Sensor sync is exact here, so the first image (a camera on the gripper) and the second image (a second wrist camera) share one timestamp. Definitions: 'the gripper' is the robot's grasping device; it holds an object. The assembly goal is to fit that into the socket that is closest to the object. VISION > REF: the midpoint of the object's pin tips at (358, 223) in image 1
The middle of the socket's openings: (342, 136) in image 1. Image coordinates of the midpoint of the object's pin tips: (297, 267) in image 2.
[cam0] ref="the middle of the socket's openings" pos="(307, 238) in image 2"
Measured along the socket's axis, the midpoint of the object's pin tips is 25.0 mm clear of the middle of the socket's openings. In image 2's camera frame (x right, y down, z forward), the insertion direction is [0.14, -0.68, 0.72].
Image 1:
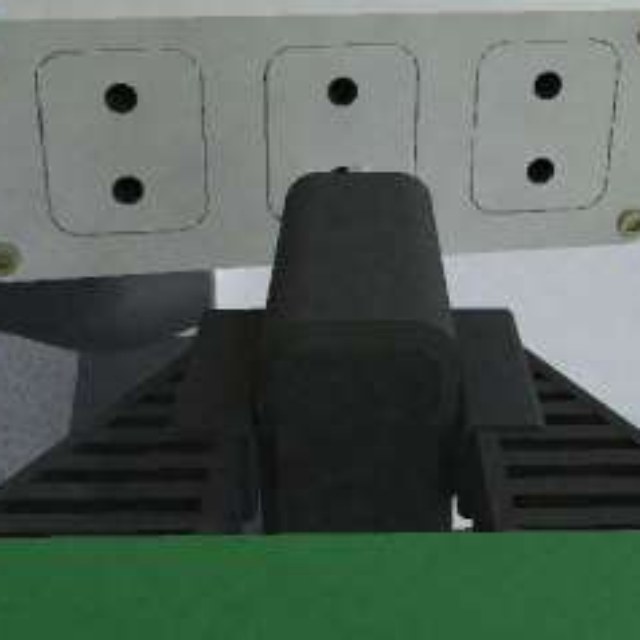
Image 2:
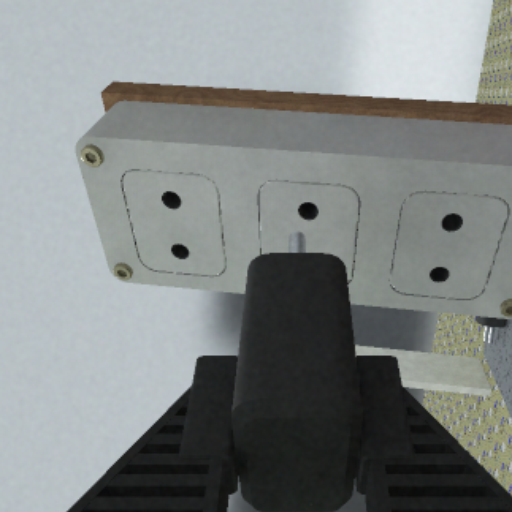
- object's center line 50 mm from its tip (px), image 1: (357, 399)
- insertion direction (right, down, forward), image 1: [-0.17, -0.33, 0.93]
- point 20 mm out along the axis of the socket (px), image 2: (298, 276)
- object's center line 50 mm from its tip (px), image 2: (297, 415)
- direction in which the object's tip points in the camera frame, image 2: [0.00, -0.69, 0.73]
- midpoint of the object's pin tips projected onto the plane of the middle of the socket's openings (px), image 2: (308, 218)
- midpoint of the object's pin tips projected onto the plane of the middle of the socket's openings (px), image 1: (341, 169)
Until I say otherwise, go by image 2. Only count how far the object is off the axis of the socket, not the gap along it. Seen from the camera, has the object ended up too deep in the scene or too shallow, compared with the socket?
Too shallow
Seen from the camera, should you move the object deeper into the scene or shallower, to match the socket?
Deeper
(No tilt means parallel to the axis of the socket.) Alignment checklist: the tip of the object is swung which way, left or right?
left
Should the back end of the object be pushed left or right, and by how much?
Left, 8°
